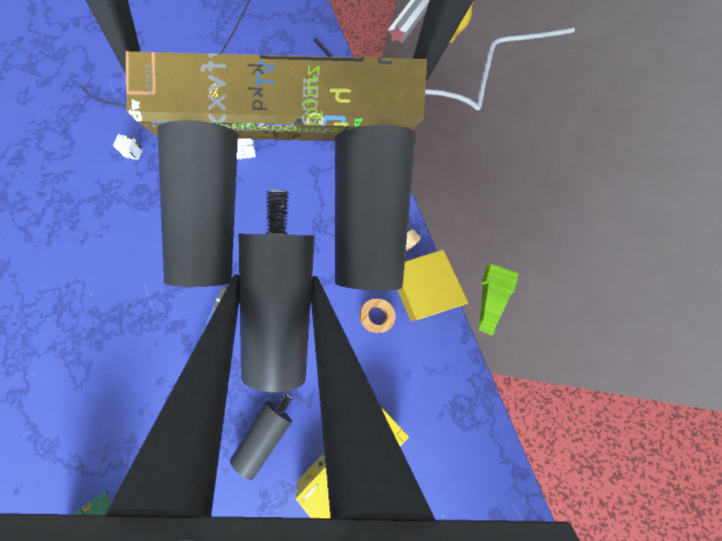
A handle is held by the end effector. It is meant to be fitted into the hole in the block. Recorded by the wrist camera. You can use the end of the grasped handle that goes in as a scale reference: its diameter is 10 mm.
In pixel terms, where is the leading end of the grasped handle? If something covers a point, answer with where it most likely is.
[277, 191]
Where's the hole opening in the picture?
[286, 135]
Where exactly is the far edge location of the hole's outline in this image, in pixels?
[286, 139]
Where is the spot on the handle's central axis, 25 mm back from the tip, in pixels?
[276, 250]
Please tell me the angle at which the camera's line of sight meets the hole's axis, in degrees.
74.6°
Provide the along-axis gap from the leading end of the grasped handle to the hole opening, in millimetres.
23.0 mm
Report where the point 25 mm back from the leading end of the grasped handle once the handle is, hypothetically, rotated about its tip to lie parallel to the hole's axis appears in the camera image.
[276, 250]
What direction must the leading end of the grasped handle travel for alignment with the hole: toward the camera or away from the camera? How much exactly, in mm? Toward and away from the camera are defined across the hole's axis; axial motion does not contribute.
toward, 0.6 mm
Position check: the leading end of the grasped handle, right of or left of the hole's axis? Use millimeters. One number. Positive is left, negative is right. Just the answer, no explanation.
3.3
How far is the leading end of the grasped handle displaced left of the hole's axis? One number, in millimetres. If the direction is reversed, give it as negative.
3.3
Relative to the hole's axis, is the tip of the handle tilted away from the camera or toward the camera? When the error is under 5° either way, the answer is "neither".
neither
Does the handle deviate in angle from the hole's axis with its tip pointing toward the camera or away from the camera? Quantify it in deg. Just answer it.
away, 1.4°
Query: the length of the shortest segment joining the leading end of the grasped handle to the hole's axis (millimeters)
3.3 mm
